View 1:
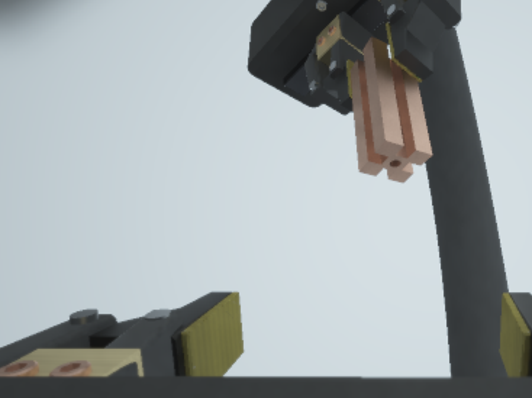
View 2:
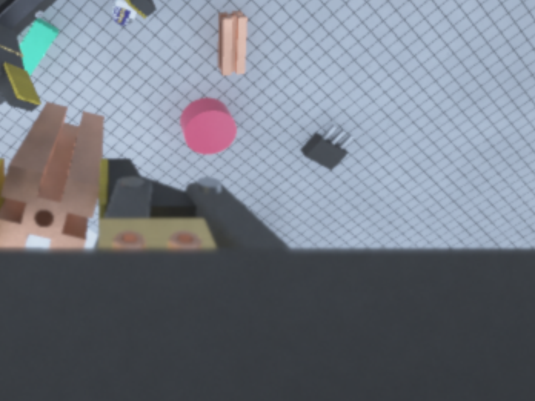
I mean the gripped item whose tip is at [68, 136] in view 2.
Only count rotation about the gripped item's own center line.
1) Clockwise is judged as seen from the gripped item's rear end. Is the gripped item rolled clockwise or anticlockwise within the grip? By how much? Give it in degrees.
15° clockwise
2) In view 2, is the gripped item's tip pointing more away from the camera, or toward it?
Away
